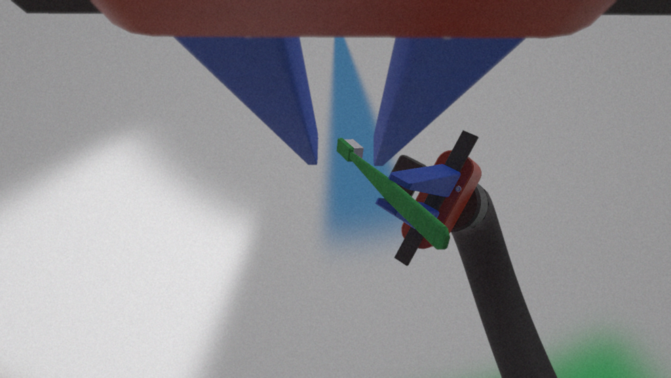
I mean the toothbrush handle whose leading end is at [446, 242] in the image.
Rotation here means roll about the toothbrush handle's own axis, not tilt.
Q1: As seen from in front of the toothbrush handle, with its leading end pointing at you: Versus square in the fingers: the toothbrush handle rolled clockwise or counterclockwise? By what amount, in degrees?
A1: counterclockwise, 24°
